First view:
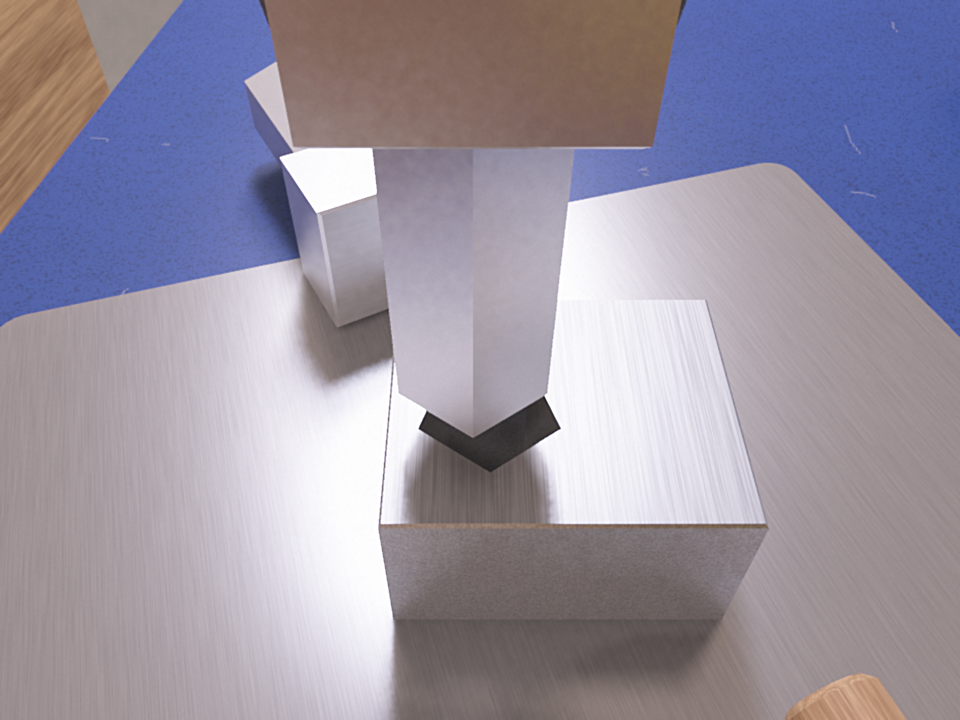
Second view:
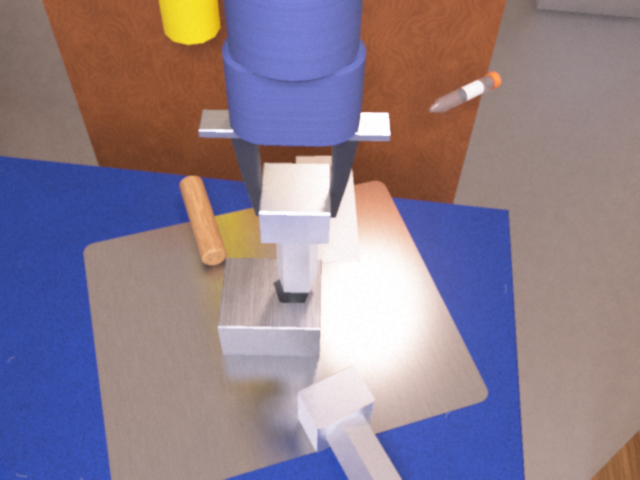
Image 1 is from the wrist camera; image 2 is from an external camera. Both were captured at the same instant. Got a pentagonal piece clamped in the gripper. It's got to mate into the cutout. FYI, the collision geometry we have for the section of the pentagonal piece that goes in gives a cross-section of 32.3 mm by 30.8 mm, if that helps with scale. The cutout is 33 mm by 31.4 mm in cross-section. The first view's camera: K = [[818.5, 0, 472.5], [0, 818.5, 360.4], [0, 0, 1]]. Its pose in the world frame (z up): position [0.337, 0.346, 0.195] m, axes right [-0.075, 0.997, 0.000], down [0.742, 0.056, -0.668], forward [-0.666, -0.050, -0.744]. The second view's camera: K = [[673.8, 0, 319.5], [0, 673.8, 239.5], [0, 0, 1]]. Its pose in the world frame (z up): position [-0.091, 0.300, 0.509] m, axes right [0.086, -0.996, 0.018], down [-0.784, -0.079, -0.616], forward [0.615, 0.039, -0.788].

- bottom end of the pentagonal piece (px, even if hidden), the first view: [472, 377]
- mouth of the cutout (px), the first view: [489, 410]
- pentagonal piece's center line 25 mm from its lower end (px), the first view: [472, 297]
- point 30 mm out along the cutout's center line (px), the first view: [491, 320]
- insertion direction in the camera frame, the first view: [0.00, 0.67, 0.74]
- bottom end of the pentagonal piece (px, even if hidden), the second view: [297, 279]
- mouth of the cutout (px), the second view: [292, 288]
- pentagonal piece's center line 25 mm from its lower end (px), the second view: [297, 260]
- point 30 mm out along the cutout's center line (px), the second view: [292, 267]
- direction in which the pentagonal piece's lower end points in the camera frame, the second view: [-0.02, 0.63, 0.78]
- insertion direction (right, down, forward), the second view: [-0.02, 0.62, 0.79]
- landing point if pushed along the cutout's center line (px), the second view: [297, 287]
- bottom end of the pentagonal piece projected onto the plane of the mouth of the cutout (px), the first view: [472, 413]

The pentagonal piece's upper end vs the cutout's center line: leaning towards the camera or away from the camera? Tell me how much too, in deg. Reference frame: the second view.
1° away

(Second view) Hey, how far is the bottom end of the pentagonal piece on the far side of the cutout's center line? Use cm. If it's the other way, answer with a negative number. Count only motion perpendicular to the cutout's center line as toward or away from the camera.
0.07

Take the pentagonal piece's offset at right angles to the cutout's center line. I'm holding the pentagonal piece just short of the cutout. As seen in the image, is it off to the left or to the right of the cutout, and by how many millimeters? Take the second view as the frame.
To the right, 3.8 mm
